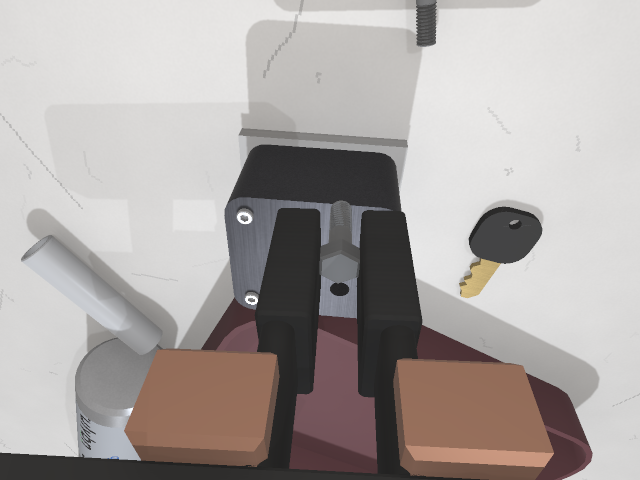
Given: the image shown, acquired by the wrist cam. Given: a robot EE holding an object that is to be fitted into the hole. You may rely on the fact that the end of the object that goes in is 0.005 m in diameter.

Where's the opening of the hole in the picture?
(339, 289)
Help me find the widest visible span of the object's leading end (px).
21
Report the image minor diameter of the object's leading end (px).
17
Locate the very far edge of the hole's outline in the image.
(339, 296)
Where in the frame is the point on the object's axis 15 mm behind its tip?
(339, 252)
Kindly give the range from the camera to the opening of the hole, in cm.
12.5 cm
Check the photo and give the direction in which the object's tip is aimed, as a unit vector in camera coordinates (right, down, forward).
[0.06, -0.64, 0.77]
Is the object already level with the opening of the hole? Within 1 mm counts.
no
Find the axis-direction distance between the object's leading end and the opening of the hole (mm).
6.2
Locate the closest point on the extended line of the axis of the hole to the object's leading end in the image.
(338, 305)
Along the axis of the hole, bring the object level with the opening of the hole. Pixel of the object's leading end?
(342, 194)
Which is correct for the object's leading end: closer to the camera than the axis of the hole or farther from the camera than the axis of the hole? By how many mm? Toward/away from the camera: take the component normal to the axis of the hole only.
32.2 mm closer
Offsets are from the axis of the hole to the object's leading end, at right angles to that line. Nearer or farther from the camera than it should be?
nearer
